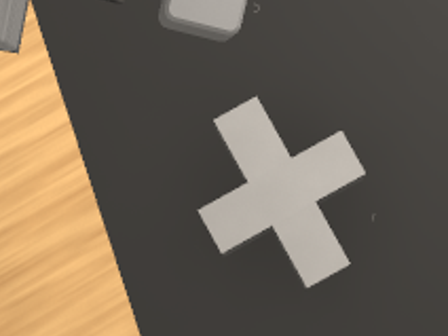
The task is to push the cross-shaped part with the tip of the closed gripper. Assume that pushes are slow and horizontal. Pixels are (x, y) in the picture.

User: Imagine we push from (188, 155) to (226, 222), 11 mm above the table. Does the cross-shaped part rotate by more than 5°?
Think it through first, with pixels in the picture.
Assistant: In the picture, it goes mostly down.
The center of mass is at (281, 194).
The push's line passes left of the center of mass.
Pushing down, left of the center of mass, turns it counterclockwise.
Answer: Yes.
